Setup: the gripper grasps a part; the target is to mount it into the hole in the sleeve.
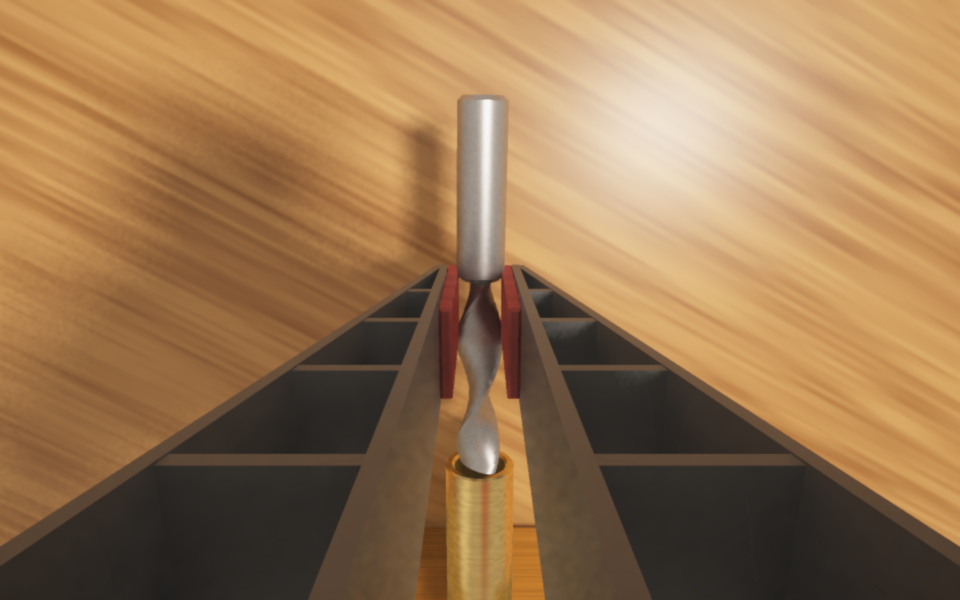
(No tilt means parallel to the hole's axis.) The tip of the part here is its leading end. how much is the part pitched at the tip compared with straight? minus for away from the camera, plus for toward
-3.6°
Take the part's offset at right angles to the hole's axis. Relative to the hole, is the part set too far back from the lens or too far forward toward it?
Too far forward toward the lens, 4 mm.
